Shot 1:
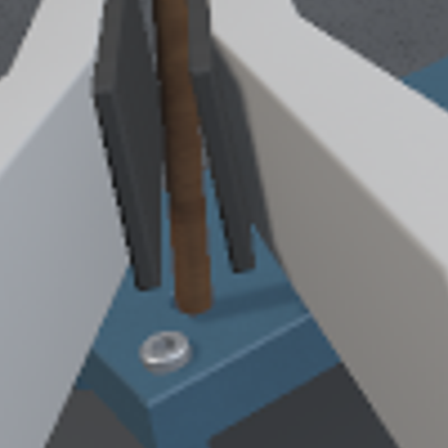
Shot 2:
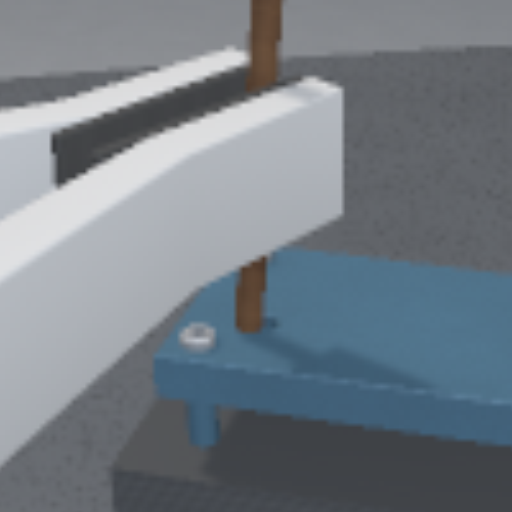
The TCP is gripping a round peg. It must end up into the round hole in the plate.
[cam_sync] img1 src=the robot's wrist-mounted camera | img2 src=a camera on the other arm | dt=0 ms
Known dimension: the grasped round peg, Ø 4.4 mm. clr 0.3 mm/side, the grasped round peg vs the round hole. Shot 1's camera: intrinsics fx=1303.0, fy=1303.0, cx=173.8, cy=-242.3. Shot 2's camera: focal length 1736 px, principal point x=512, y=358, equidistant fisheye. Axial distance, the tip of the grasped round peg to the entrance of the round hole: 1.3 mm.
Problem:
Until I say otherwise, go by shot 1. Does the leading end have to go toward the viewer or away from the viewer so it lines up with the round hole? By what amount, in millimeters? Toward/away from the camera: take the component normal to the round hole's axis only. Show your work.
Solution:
Shot 1: leading end at x=194, y=303, round hole at x=188, y=297
Shot 2: leading end at x=249, y=325, round hole at x=262, y=322
Let g be the gap along the axis, d the offset away from shot 1's camera, and s the offset to the right in shot 1
s ≈ 0.5 mm
In shot 1 it looks -0.9 mm out along the axis: 0.86 g + 0.52 d = -0.9
In shot 2 it looks -2.1 mm across the axis (right is positive): 0.67 d + 0.75 s = -2.1
Solving: g = 1.2 mm, d = -3.7 mm
Answer: Away, 3.7 mm
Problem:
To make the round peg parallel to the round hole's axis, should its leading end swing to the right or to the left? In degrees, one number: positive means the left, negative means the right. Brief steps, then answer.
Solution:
Leading end at x=194, y=303
30 mm back along its center line: x=175, y=65
If it were straight, that would be at x=142, y=67
The difference has a component of 33.2 px to the right
At about 8.78 px/mm, that's 33.2 / 8.78 = 3.8 mm
Its top leans asin(3.8 / 30) = 7° that way, so its leading end points to the left
Answer: -7
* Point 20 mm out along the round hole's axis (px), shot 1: x=155, y=145
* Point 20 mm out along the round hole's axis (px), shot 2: x=259, y=207
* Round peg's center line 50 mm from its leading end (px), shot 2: x=265, y=34
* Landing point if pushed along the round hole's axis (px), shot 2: x=249, y=332
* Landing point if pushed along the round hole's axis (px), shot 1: x=196, y=313
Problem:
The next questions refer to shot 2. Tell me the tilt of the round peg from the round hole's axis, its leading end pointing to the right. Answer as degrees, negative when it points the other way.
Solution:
-4
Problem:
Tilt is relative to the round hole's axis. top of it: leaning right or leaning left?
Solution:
right
